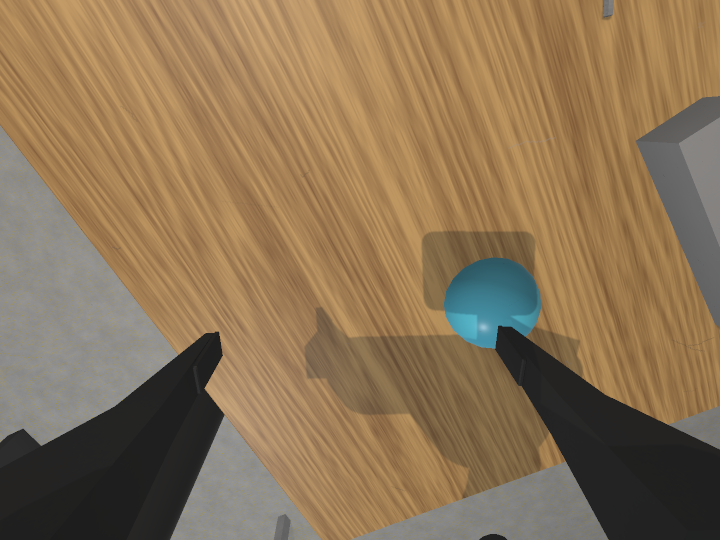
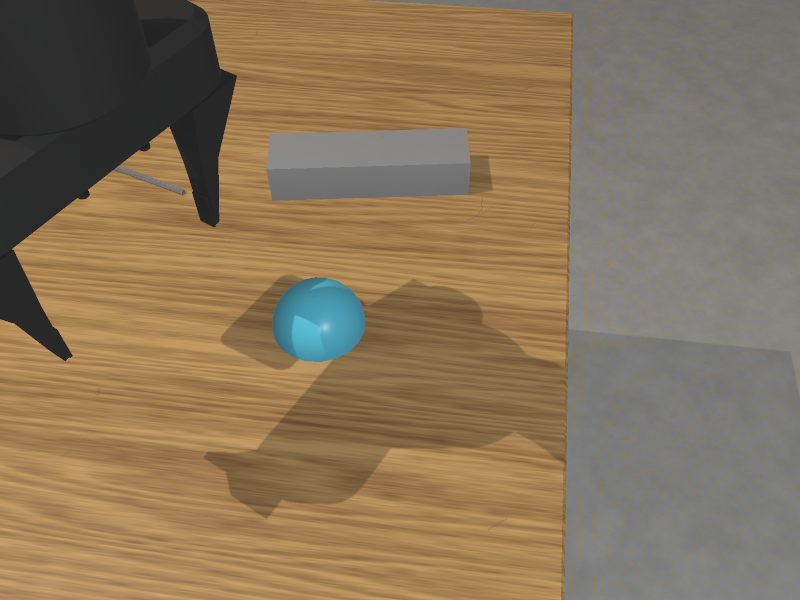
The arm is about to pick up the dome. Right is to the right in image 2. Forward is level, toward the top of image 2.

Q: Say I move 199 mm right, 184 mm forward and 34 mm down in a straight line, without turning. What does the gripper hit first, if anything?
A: Nothing
